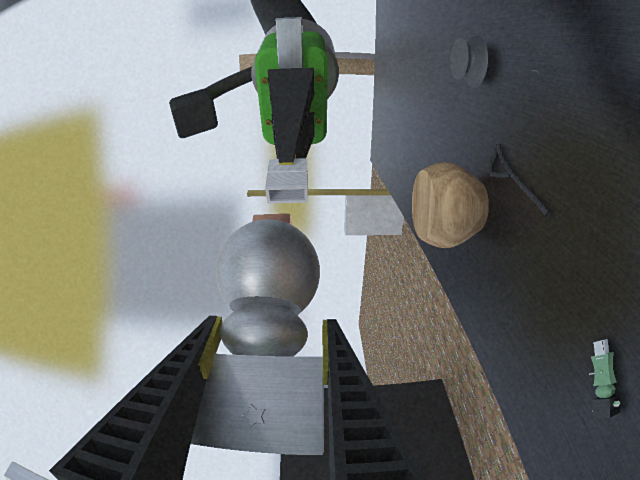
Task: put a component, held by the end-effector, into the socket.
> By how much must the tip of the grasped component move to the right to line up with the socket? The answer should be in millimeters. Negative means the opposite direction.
6

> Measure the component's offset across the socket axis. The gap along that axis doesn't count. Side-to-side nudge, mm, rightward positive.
6 mm

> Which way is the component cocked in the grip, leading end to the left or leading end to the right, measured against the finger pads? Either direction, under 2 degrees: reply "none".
none

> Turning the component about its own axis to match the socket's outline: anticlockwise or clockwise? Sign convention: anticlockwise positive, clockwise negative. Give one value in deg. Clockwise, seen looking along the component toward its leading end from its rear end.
-3

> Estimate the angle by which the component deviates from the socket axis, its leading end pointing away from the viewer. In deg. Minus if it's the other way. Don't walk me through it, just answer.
-9

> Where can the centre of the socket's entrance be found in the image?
[286, 195]

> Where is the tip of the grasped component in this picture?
[272, 218]

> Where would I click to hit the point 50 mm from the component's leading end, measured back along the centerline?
[263, 329]

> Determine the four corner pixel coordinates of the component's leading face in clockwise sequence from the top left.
[254, 214], [289, 213], [291, 221], [257, 222]

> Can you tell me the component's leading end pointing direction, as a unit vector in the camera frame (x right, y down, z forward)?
[0.00, -0.85, 0.52]

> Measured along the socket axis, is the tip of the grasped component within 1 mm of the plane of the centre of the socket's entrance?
no

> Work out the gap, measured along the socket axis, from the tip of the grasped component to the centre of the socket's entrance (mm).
15 mm

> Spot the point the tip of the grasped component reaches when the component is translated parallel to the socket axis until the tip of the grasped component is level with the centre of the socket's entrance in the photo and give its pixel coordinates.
[275, 195]

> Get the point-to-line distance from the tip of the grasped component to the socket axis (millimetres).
6 mm
